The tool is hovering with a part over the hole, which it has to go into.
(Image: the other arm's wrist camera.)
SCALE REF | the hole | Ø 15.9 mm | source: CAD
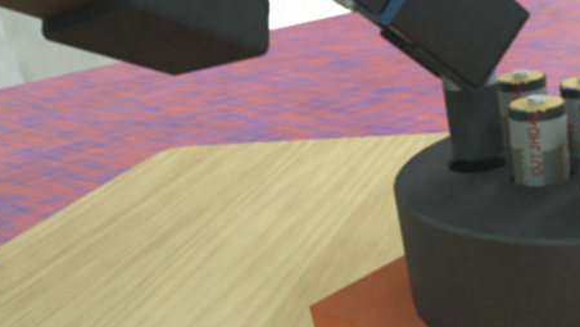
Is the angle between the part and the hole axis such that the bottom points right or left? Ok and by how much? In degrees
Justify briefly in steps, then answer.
Bottom at (478, 153)
10 mm back along its center line: (474, 116)
If it were straight, that would be at (474, 117)
The difference has a component of 0.6 px left
At about 3.77 px/mm, that's 0.6 / 3.77 = 0.2 mm
Its tail end leans asin(0.2 / 10) = 1° that way, so its bottom points right
Answer: right, 1°
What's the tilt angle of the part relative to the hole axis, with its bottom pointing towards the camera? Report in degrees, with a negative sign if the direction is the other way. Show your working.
If it were straight, the part would be seen about 72° from end-on
It's seen about 74° from end-on
Its tail end leans 74 - 72 = 2° away from the camera, so its bottom points towards the camera
Answer: 2
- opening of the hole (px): (477, 162)
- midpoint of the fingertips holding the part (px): (480, 47)
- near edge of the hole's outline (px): (478, 171)
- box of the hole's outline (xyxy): [448, 152, 506, 172]
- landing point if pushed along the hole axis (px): (479, 161)
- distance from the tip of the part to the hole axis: 0.7 mm
